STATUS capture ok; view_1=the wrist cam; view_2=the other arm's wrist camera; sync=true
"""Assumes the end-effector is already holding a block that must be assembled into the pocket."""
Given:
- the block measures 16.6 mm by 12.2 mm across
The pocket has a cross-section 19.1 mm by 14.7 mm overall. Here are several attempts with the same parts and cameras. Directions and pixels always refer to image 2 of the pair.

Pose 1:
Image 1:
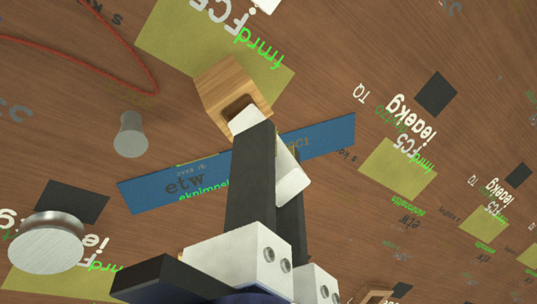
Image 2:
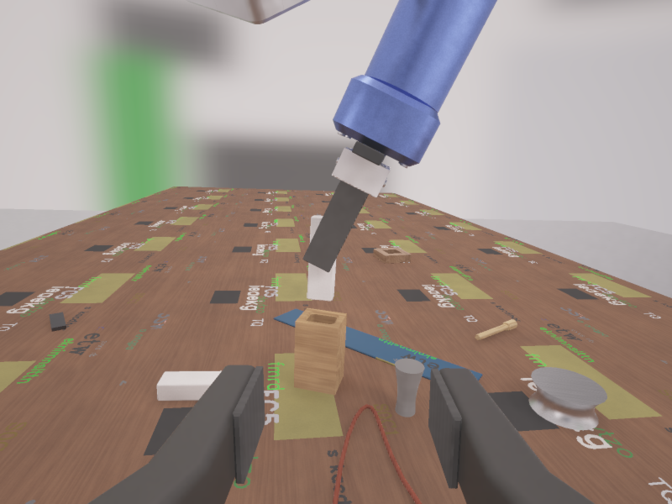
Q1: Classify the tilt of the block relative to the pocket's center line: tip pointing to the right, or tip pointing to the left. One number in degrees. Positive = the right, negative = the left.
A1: -1
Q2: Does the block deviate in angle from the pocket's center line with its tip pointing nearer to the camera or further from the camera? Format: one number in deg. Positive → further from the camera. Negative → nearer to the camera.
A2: -3
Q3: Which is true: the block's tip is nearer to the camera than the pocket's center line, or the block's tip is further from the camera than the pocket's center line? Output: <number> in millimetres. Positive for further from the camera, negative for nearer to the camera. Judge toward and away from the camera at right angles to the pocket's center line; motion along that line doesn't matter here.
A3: -3.5
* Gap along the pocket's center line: 15.7 mm

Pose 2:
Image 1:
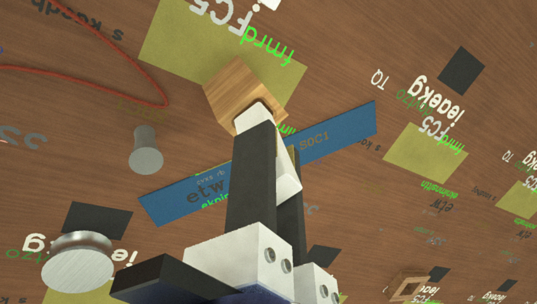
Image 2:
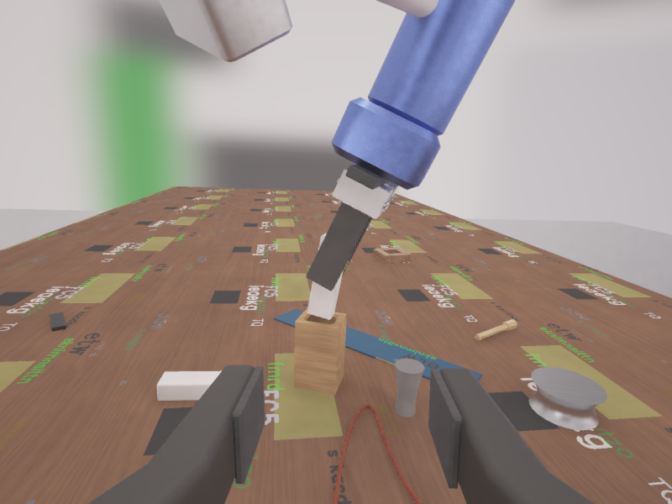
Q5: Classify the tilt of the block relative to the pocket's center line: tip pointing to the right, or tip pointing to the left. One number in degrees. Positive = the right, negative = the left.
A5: -8
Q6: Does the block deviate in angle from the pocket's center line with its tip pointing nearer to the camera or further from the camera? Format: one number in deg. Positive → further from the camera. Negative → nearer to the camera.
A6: 2
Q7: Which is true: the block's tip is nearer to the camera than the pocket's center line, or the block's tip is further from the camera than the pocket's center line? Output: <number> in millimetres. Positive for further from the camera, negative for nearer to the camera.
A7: -3.3
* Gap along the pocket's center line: 4.1 mm

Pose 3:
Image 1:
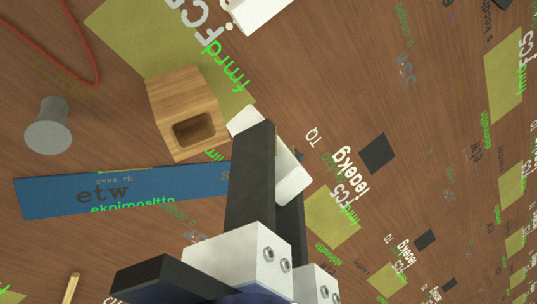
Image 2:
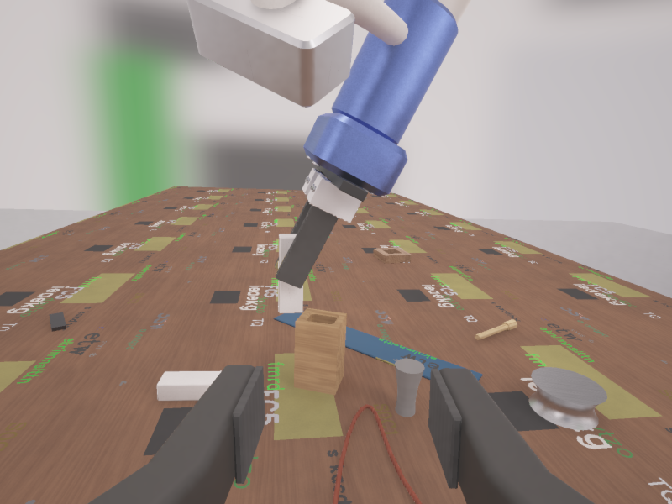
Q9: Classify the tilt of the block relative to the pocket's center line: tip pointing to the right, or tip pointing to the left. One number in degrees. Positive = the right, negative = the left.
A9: 0
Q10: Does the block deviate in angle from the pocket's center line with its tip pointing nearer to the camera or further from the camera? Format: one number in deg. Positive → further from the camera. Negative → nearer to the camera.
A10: 0
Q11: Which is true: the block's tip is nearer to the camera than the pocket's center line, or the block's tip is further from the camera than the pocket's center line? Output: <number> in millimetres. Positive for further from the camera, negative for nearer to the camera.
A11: 11.5
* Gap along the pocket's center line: 0.2 mm

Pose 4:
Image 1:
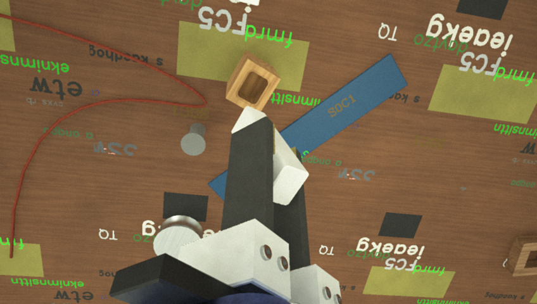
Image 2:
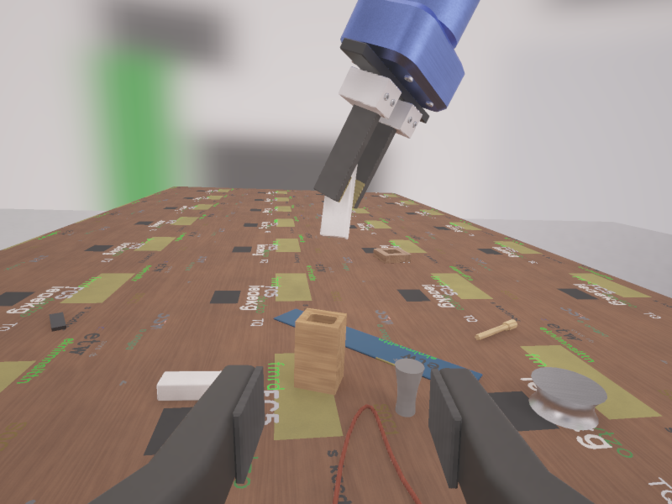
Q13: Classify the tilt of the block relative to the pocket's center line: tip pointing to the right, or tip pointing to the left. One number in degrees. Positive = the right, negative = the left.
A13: -5
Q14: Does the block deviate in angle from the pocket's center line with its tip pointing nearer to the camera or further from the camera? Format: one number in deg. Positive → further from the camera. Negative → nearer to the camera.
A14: -16
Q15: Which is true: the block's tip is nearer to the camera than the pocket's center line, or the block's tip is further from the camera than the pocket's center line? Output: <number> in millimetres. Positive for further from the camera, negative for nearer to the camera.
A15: -3.7
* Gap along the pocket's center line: 57.0 mm
